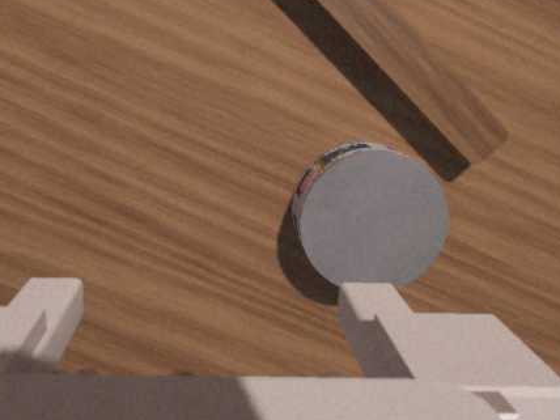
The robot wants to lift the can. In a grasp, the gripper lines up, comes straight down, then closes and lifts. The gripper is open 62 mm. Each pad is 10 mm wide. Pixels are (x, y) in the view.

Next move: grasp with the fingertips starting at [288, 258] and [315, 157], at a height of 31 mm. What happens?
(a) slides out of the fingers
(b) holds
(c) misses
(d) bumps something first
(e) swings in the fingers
a
